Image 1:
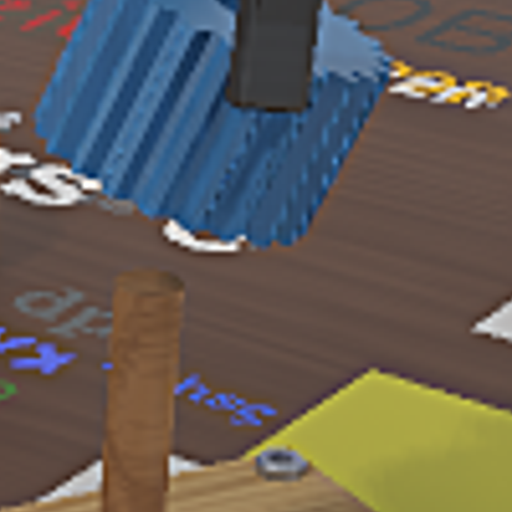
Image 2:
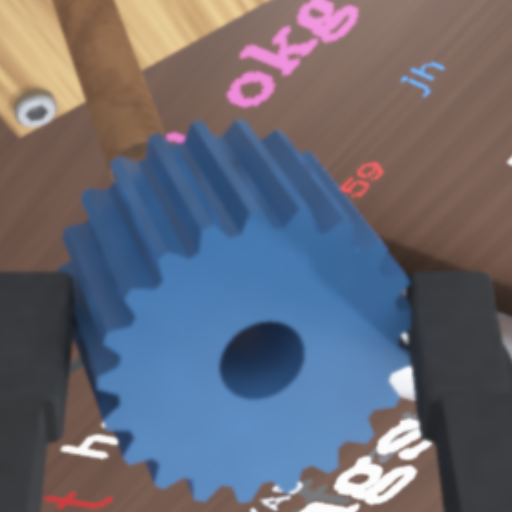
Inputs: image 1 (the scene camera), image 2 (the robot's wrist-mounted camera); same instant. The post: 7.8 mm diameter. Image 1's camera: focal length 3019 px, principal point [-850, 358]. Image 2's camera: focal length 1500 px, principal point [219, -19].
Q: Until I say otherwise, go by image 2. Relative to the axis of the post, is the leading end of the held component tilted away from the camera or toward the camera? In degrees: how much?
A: 21 deg away
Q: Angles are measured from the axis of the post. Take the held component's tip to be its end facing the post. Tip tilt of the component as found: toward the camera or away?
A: As found, the tip is tilted 21° away from the camera.
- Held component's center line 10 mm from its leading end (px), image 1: [207, 96]
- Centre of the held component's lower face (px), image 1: [168, 172]
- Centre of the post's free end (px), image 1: [149, 283]
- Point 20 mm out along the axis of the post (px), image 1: [161, 125]
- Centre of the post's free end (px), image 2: [141, 165]
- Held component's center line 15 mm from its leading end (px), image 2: [244, 327]
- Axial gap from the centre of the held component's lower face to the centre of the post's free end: 15.4 mm
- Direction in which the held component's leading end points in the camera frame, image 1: [-0.28, 0.83, 0.48]
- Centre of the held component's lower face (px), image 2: [204, 255]
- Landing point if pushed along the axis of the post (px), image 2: [166, 155]
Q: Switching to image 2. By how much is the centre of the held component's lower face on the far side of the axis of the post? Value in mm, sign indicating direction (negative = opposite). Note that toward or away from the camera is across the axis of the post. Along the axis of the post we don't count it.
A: -0.1
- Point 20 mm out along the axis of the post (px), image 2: [189, 299]
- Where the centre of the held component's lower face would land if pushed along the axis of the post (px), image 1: [158, 294]
